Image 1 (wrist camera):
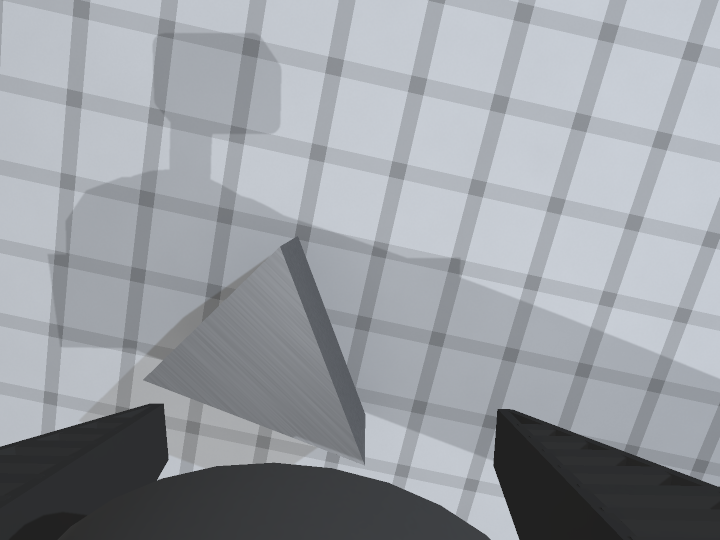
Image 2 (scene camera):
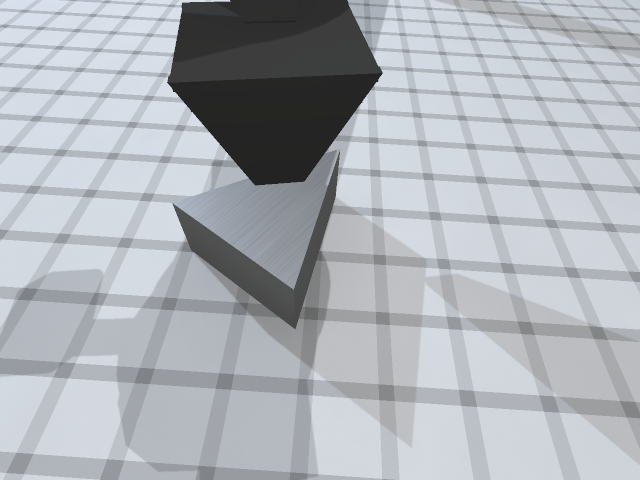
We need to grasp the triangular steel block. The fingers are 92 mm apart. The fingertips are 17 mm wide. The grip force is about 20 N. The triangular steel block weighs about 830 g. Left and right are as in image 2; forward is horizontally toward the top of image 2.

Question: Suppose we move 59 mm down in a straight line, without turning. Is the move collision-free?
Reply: No.
